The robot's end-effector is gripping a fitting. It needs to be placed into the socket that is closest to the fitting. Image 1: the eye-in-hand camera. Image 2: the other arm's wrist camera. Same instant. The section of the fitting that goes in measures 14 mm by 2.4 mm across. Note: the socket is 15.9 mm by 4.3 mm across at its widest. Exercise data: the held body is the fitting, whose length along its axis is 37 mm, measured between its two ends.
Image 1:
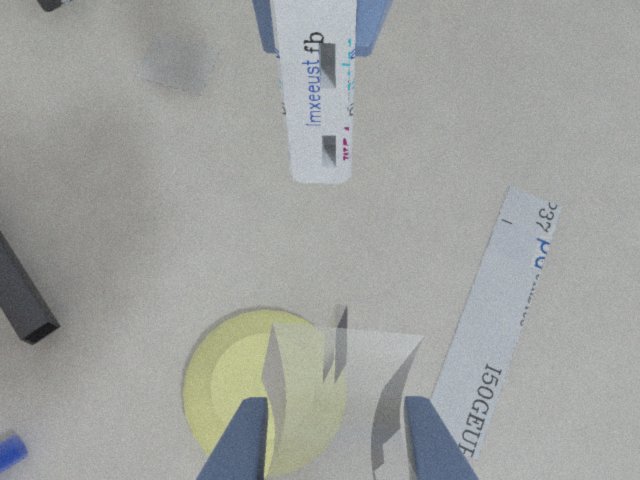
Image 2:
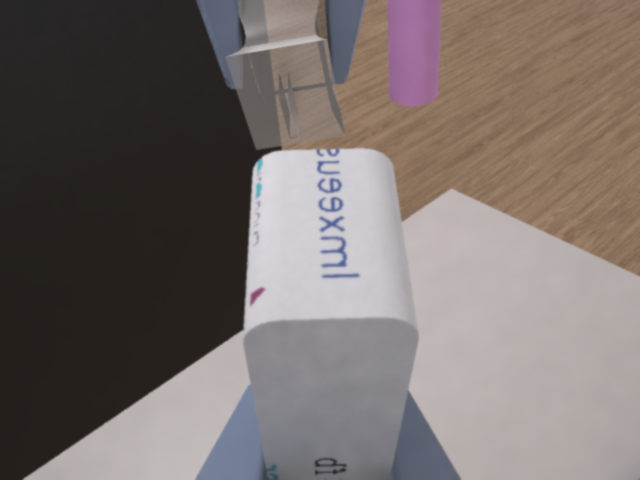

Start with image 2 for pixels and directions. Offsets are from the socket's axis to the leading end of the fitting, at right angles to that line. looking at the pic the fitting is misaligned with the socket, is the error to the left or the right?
to the left

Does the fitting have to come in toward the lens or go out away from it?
in
